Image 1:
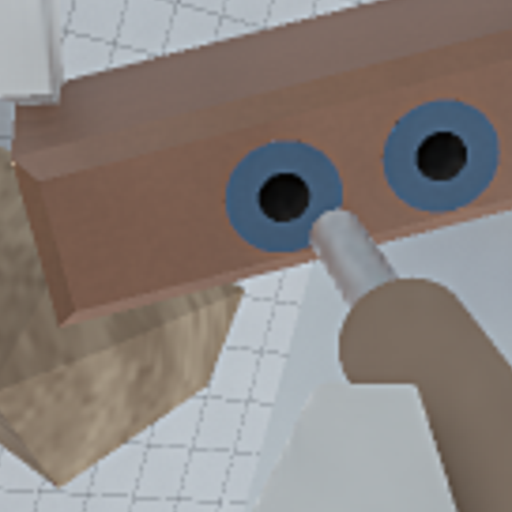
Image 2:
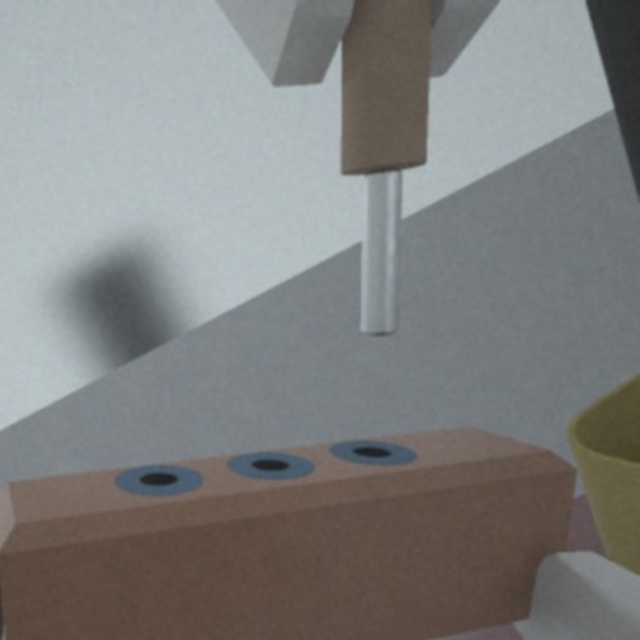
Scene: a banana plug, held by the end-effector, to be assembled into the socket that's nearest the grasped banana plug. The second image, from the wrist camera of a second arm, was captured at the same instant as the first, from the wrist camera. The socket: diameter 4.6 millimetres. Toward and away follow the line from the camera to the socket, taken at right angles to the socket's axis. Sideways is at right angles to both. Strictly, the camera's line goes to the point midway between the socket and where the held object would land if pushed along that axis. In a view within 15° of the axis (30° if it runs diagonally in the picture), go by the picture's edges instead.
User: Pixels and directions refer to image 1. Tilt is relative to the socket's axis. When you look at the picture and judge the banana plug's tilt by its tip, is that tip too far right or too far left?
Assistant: The tip is too far left.
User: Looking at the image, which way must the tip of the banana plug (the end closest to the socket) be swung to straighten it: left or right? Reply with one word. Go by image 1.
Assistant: right
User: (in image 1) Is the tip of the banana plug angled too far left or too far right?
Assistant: Too far left
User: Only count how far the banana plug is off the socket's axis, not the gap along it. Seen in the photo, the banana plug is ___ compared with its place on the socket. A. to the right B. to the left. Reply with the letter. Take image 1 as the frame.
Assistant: A
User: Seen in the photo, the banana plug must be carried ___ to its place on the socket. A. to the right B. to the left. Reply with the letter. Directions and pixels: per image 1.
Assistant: B
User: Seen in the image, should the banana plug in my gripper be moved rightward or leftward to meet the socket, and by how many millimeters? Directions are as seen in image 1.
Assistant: Leftward, 2 mm
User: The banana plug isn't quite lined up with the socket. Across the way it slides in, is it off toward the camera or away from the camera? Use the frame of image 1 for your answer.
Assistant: toward
